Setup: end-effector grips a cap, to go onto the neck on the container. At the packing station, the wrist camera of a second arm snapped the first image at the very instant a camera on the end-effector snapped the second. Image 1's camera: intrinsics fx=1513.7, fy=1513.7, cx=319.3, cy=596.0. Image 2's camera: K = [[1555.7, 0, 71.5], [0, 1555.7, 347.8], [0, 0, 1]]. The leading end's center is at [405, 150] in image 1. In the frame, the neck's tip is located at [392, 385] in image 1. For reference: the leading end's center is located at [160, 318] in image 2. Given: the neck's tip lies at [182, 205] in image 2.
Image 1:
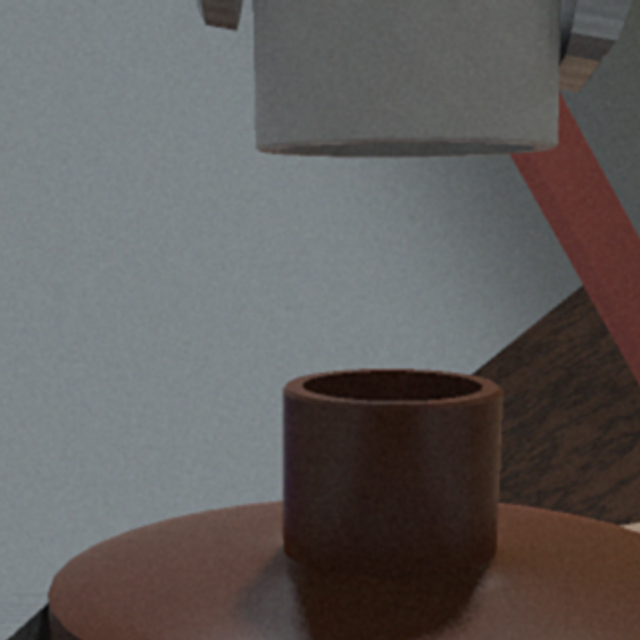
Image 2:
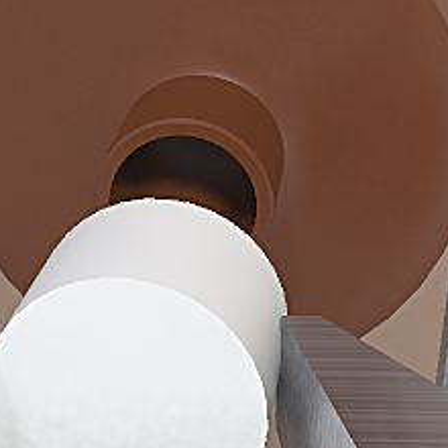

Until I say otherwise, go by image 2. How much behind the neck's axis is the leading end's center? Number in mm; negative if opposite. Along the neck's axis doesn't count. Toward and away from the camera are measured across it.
4
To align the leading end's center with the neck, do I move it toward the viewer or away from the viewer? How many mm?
toward, 4 mm
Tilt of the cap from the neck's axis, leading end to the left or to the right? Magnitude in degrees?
right, 2 deg
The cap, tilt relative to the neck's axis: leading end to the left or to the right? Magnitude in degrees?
right, 2 deg
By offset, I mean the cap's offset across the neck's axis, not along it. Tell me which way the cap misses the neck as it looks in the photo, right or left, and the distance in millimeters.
Right, 2 millimeters
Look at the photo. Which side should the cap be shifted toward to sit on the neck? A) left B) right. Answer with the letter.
A
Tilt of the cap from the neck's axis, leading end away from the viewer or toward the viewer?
away
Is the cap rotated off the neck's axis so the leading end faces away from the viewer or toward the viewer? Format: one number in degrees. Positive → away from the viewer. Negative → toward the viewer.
4
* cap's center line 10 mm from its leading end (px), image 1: [406, 36]
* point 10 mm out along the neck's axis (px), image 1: [393, 283]
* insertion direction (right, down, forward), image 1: [0.00, 0.95, 0.30]
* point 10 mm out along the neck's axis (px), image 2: [170, 238]
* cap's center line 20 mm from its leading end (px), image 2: [129, 395]
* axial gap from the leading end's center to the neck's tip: 23 mm
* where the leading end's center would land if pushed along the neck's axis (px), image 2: [187, 236]
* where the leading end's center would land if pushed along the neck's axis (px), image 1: [401, 392]
